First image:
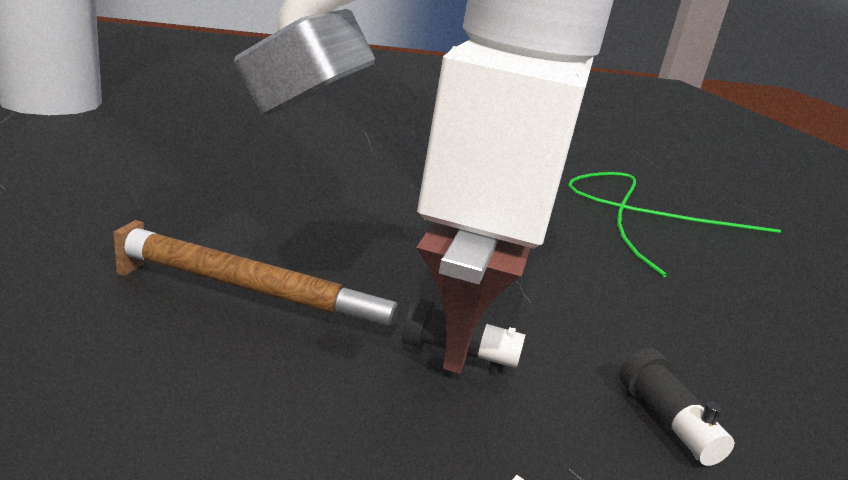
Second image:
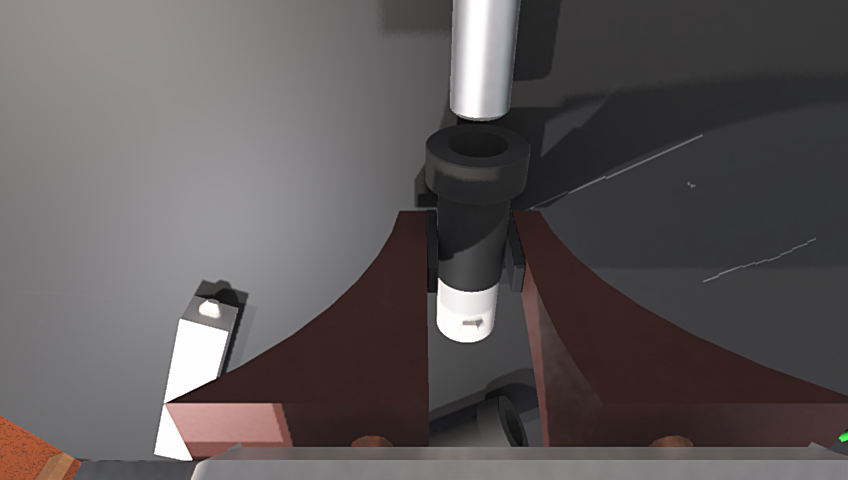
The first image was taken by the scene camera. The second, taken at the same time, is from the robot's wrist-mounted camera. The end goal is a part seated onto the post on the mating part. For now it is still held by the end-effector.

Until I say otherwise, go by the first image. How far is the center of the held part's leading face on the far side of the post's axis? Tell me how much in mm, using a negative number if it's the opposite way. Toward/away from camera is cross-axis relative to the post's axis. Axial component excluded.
0.4
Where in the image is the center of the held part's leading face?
[409, 319]
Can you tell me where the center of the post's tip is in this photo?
[394, 315]
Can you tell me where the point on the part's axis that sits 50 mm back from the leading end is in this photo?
[518, 350]
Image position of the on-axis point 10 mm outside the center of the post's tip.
[415, 321]
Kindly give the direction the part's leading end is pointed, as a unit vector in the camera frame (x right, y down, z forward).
[-0.95, -0.25, 0.19]
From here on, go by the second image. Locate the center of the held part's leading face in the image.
[477, 143]
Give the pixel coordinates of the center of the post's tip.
[479, 111]
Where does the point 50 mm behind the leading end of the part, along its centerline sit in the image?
[465, 318]
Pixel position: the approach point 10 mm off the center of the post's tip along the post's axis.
[476, 157]
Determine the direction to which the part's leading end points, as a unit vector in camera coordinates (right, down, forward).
[0.00, -0.81, -0.58]
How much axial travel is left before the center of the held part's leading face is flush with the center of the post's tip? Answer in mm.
7.1 mm
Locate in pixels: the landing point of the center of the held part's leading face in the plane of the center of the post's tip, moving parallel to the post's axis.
[480, 110]
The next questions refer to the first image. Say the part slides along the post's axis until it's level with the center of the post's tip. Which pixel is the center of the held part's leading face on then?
[394, 315]
